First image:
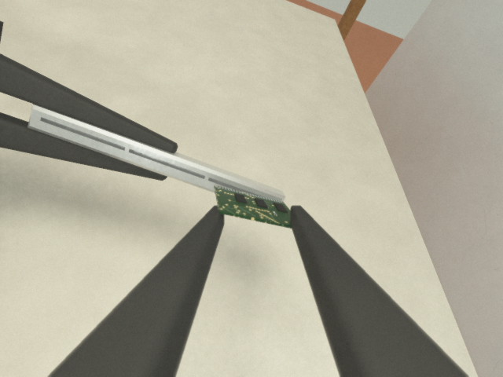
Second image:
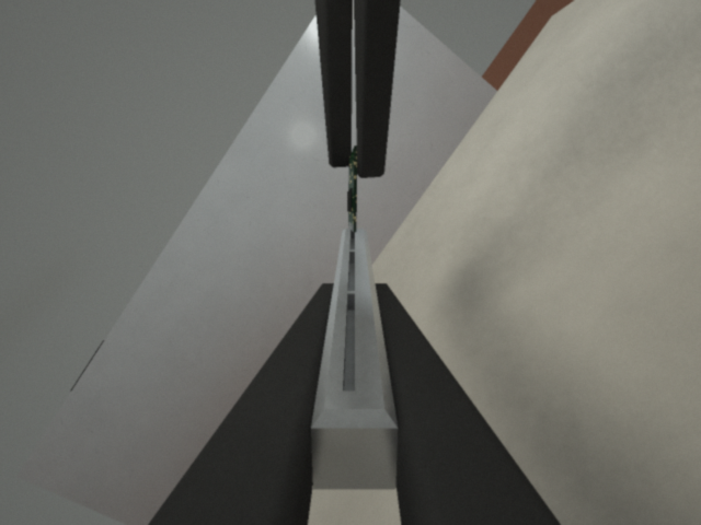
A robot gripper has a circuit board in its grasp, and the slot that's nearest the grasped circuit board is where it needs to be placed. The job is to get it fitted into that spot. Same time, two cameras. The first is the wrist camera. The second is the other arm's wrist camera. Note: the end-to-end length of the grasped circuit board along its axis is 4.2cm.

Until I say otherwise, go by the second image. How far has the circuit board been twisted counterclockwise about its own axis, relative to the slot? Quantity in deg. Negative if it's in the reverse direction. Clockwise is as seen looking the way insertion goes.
3.7
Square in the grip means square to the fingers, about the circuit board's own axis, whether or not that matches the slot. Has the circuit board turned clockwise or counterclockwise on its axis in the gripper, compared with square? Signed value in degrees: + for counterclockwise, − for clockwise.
-18.9
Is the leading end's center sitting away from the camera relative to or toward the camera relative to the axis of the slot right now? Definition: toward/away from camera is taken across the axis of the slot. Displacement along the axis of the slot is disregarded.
away
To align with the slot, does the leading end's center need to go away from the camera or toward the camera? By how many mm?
toward, 4.3 mm
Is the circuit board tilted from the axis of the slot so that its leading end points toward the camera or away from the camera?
toward
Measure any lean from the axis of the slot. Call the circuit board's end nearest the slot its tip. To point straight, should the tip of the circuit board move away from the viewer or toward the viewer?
away
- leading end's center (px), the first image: [249, 194]
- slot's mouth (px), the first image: [243, 191]
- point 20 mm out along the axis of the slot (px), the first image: [244, 200]
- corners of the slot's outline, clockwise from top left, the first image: [209, 177], [277, 201], [276, 204], [207, 180]
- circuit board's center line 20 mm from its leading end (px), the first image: [256, 206]
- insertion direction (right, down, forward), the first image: [-0.08, -0.26, 0.96]
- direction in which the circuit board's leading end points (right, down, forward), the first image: [-0.21, -0.32, 0.93]
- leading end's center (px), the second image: [351, 229]
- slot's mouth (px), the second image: [352, 238]
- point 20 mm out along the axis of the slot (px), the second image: [352, 202]
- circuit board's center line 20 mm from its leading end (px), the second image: [352, 193]
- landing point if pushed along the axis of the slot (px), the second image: [351, 236]
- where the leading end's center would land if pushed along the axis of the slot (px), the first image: [249, 192]
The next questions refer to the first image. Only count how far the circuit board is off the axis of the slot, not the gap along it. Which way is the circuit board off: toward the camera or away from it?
Away from the camera, 1.8 mm.
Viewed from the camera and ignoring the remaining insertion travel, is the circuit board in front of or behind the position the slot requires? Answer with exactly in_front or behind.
behind
